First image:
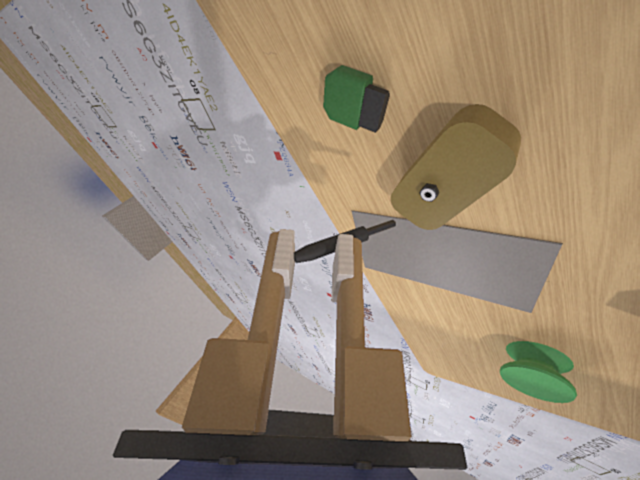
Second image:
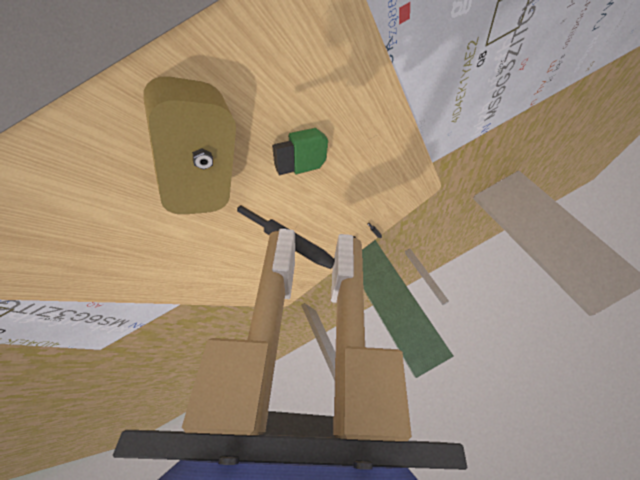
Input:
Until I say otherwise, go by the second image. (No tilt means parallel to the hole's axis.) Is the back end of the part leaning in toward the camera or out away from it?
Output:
away

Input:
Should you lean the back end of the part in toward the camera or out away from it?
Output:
toward

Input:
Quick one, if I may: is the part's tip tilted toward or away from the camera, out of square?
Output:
Toward

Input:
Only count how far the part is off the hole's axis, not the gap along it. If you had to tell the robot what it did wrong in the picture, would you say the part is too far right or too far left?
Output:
I'd say it's too far right.

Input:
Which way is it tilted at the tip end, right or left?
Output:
left

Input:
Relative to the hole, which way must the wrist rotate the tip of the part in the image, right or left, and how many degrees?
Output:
Right, 32 degrees

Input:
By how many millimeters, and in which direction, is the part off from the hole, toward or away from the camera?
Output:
3.2 mm away from the camera

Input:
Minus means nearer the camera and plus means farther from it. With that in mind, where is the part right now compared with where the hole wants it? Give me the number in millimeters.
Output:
+3.2 mm
